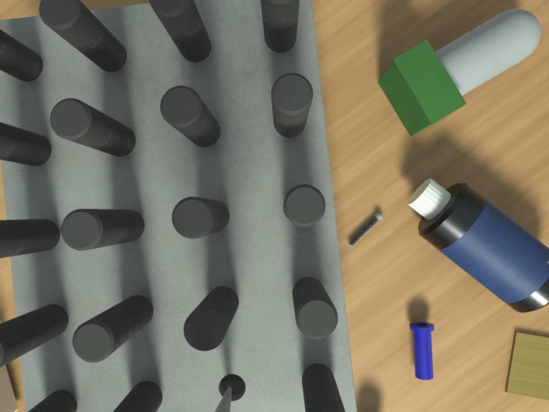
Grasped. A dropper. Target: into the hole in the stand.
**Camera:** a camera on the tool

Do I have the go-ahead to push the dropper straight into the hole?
Yes. It's lined up and straight, so push it straight in.
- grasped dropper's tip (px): (229, 388)
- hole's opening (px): (232, 387)
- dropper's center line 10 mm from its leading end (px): (226, 398)
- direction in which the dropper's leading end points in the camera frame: [0.02, 0.02, 1.00]
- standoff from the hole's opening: 0.2 mm
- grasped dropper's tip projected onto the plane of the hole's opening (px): (229, 388)
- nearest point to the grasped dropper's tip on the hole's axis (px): (232, 387)
